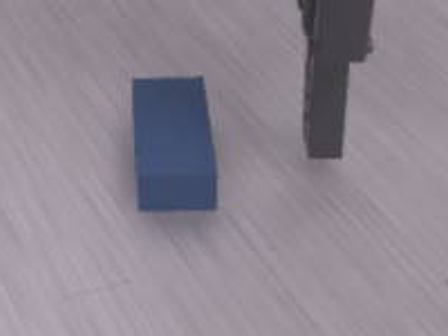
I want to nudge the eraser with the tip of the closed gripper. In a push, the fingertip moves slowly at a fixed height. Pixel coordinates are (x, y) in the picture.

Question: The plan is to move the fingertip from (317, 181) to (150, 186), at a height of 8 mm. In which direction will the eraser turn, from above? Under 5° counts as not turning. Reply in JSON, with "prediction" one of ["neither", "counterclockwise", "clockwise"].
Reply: {"prediction": "clockwise"}
